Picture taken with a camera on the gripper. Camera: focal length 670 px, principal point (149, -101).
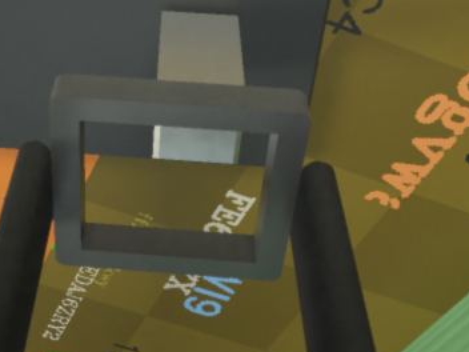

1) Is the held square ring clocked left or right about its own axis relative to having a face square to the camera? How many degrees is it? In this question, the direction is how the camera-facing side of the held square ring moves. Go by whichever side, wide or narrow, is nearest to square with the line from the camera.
2° right
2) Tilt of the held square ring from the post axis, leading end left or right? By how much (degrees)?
0°
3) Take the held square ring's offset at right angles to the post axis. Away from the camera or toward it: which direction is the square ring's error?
Toward the camera.
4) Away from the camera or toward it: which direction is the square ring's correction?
Away from the camera.
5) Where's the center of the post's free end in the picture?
(198, 134)
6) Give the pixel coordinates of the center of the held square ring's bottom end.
(173, 168)
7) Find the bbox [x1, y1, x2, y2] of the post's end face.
[158, 102, 239, 163]
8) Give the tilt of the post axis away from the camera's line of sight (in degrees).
46
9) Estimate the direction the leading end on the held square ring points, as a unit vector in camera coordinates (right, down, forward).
[0.06, -0.45, 0.89]
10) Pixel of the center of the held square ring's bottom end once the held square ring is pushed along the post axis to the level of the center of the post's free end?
(175, 99)
